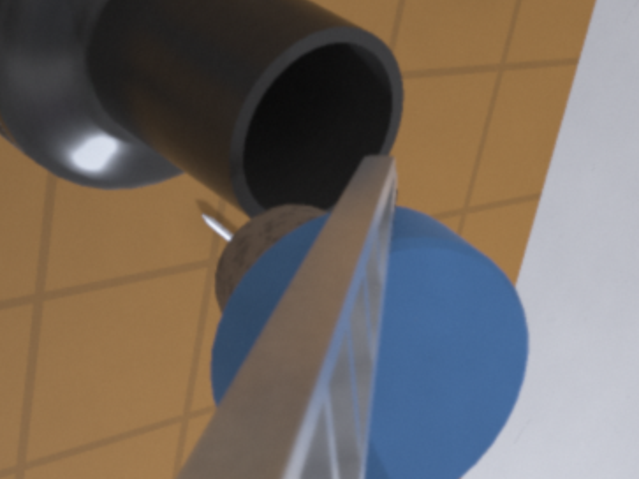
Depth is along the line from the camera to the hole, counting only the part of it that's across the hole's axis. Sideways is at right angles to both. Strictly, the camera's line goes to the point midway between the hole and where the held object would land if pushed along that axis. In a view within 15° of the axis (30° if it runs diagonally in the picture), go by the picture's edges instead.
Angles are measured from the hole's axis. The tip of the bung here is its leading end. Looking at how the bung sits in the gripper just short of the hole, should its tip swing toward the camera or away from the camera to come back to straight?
Its tip should swing 18° toward the camera.
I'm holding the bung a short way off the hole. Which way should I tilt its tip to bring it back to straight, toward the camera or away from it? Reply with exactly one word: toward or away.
toward
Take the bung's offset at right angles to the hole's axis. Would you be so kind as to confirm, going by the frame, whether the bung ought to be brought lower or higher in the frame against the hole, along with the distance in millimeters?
Higher, 21.5 mm
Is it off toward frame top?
No
